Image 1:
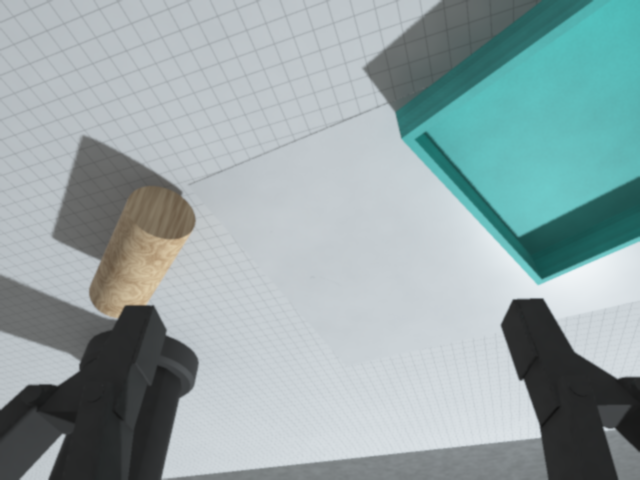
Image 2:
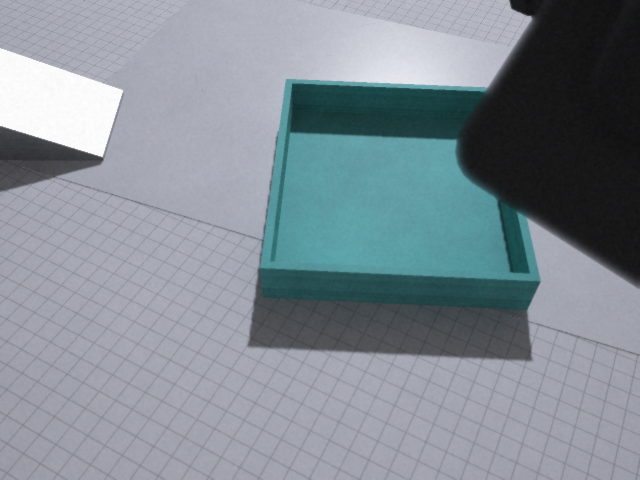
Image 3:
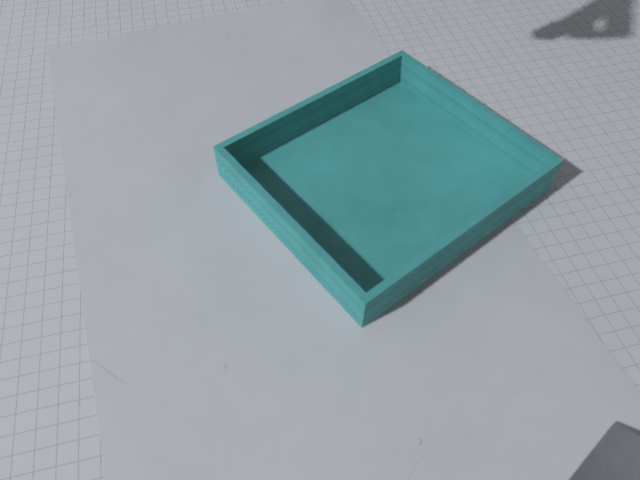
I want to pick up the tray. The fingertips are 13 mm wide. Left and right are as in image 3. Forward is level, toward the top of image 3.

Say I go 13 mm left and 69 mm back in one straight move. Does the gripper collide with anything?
No
